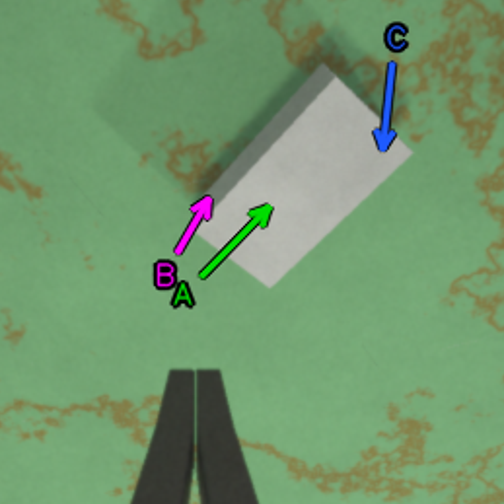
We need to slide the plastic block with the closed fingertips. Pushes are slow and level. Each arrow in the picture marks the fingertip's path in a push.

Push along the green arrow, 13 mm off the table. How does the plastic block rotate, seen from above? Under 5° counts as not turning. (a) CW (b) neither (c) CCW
b
